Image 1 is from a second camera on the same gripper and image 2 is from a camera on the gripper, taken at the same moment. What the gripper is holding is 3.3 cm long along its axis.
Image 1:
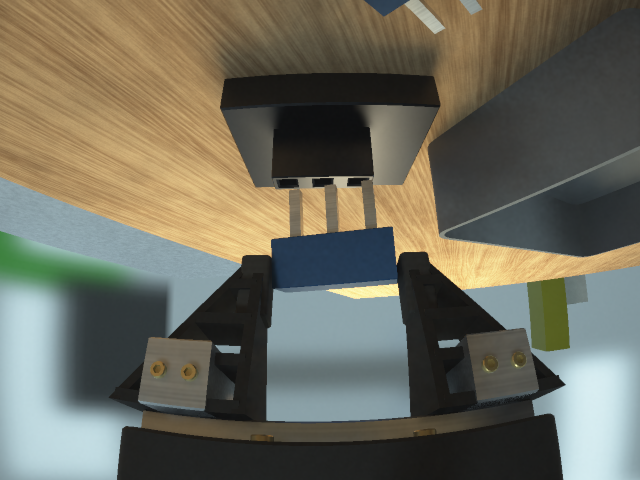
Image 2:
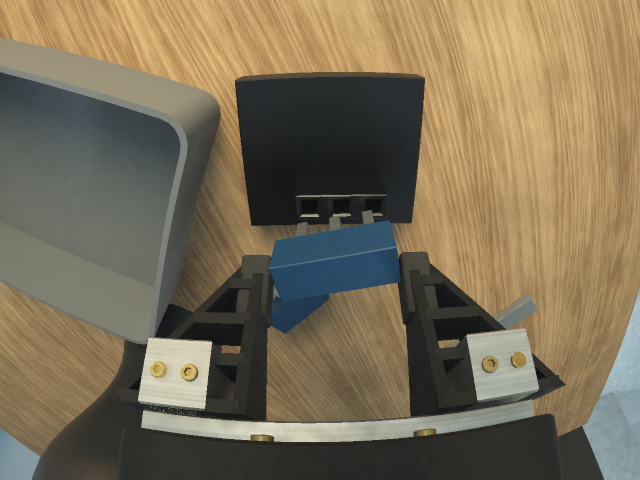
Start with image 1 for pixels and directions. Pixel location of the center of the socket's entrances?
[322, 182]
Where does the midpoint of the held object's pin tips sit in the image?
[330, 186]
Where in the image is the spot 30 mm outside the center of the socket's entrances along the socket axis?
[324, 269]
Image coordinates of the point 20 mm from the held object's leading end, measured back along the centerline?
[334, 246]
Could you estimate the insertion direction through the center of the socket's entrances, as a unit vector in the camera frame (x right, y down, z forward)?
[-0.02, -0.96, 0.26]
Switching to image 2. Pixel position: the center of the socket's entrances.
[341, 207]
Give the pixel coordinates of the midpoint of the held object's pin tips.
[335, 220]
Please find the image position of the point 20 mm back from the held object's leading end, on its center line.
[335, 251]
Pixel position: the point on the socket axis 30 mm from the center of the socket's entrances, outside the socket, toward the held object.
[347, 254]
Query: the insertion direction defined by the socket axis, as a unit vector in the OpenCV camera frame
[0.00, -0.54, 0.84]
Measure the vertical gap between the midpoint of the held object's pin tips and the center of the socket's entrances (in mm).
3.3
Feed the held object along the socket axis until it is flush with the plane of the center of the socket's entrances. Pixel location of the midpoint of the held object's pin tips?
[334, 216]
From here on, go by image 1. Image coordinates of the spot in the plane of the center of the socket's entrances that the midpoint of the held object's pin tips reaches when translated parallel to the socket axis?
[330, 177]
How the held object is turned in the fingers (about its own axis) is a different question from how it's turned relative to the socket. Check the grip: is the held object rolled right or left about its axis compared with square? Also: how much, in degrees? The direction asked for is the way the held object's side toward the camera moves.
11.7 degrees left
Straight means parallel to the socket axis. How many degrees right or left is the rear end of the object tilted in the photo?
1.9° right.
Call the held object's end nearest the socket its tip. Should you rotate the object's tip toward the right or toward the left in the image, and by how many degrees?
Toward the right, 1.9°
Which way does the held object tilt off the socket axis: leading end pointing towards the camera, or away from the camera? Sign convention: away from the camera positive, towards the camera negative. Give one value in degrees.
-0.9
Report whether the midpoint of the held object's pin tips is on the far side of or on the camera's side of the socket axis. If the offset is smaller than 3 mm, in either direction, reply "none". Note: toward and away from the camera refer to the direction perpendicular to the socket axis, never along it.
camera's side
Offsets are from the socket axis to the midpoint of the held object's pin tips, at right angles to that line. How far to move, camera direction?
3.7 mm away from the camera.
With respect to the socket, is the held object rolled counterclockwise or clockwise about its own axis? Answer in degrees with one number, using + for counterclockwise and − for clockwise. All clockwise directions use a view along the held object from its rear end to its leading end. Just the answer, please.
11.7
